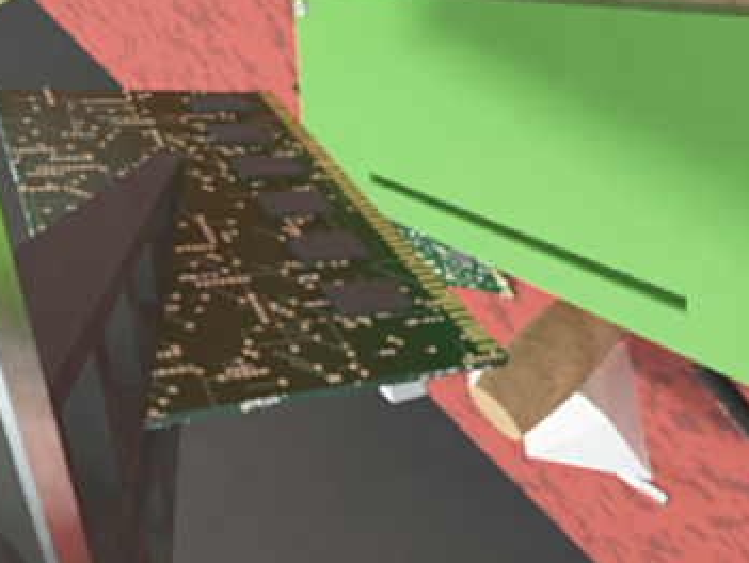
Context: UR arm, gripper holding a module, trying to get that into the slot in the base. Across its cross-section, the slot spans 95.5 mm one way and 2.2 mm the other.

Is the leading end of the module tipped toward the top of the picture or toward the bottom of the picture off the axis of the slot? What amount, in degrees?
7.9 deg down
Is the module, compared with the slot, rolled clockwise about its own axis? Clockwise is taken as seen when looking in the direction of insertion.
yes
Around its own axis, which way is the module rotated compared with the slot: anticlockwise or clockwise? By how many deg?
16.9 deg clockwise
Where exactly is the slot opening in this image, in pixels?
[492, 226]
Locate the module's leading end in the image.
[365, 198]
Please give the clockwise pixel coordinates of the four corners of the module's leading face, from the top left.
[277, 95], [501, 346], [498, 355], [275, 101]
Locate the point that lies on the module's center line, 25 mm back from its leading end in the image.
[242, 205]
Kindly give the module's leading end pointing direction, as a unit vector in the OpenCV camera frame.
[0.88, -0.02, 0.48]
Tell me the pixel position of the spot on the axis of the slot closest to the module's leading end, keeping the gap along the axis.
[376, 256]
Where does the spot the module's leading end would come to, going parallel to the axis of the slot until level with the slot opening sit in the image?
[482, 173]
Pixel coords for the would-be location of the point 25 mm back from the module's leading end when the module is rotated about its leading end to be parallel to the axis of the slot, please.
[244, 225]
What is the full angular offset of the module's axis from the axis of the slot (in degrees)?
8.0
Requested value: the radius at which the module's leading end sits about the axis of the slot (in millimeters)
11.2
